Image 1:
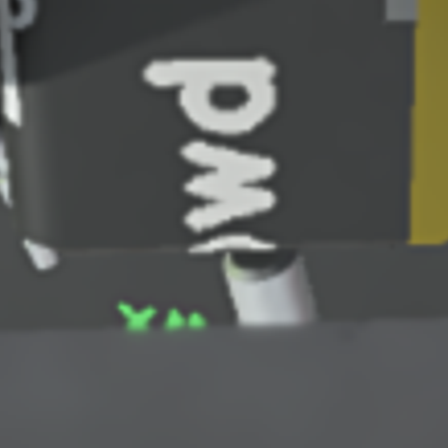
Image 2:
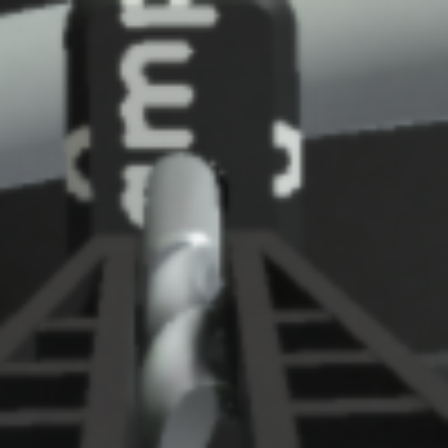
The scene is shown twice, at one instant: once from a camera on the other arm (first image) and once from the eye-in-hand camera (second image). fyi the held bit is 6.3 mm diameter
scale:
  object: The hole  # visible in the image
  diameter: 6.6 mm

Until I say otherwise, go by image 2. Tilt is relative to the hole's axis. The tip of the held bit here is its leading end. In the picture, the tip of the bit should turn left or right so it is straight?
right
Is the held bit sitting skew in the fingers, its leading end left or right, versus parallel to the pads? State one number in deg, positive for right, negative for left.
0
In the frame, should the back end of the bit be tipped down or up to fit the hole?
up
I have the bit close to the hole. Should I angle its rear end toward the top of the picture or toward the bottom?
Top
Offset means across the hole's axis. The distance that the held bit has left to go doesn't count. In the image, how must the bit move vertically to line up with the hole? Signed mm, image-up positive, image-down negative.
-1.1 mm
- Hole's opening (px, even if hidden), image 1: [271, 188]
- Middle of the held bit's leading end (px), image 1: [259, 251]
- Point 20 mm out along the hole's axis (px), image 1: [275, 375]
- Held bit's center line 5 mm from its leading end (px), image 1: [273, 297]
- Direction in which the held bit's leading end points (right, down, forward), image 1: [-0.21, -0.87, -0.45]
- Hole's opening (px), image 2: [193, 195]
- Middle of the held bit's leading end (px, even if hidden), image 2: [180, 186]
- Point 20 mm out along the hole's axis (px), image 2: [190, 203]
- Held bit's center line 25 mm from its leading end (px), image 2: [183, 264]
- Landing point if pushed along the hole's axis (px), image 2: [182, 183]
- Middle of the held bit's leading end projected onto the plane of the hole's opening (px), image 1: [258, 180]
